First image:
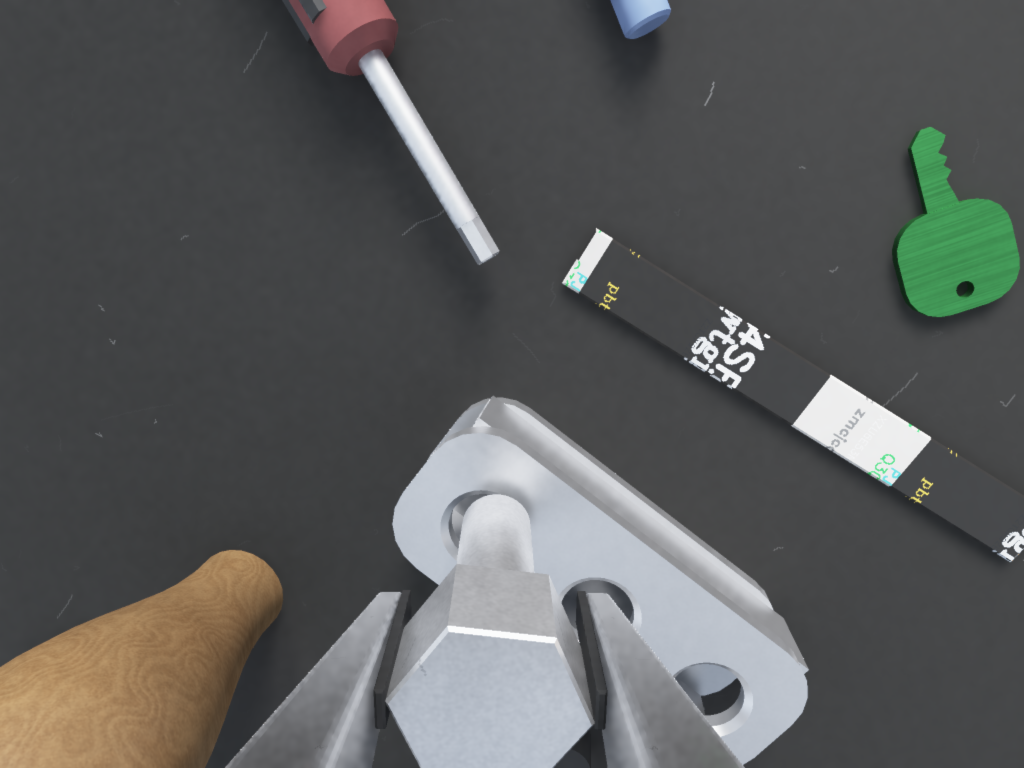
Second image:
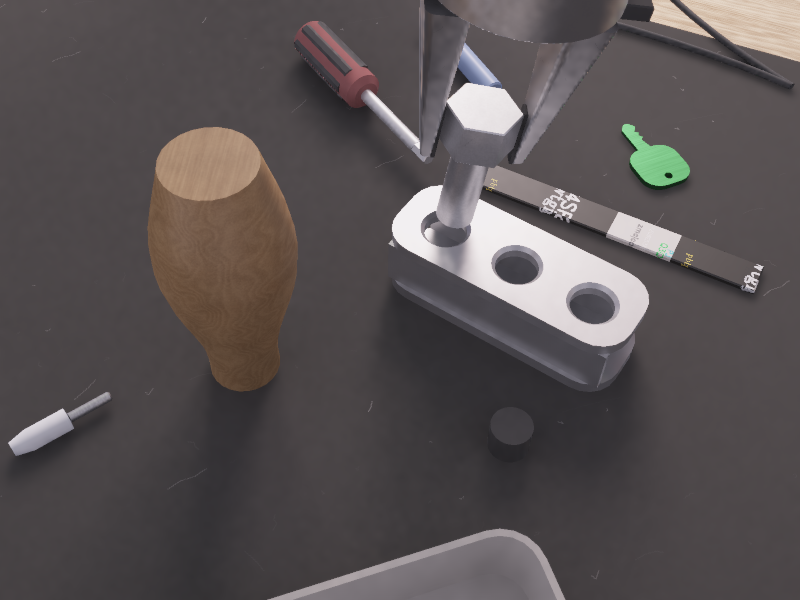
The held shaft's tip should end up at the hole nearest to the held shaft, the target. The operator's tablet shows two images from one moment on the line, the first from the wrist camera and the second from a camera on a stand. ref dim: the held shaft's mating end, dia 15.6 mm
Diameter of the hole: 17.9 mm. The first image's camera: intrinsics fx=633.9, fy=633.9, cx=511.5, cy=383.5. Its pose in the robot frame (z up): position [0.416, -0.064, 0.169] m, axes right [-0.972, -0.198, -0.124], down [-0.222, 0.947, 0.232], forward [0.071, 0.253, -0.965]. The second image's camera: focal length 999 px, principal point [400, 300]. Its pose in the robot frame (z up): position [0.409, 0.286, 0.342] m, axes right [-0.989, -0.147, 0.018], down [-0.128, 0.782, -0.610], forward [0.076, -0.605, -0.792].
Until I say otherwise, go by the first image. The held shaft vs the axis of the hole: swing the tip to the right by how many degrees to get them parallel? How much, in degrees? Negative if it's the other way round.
7
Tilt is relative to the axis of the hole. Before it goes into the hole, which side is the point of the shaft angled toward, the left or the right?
It's angled toward the left.
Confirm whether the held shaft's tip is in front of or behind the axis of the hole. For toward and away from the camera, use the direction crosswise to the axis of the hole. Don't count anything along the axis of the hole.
In front
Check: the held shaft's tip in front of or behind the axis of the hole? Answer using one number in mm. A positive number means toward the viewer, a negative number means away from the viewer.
4.7
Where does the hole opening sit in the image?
[483, 531]
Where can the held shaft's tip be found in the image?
[496, 522]
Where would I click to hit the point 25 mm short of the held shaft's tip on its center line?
[494, 579]
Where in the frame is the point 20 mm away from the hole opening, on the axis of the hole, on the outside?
[467, 575]
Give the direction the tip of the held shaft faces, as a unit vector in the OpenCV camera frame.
[-0.01, -0.24, 0.97]
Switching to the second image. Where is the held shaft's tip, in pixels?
[453, 217]
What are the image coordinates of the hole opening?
[445, 228]
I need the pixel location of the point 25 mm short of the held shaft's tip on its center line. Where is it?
[465, 175]
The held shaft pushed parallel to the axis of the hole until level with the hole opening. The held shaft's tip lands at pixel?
[453, 221]
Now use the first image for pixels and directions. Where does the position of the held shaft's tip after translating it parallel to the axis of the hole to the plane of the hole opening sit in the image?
[497, 517]
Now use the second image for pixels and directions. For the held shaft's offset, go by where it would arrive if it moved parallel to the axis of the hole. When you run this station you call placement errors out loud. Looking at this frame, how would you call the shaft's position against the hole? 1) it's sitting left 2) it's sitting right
2
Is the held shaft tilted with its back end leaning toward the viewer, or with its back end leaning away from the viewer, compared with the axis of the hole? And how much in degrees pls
1° away
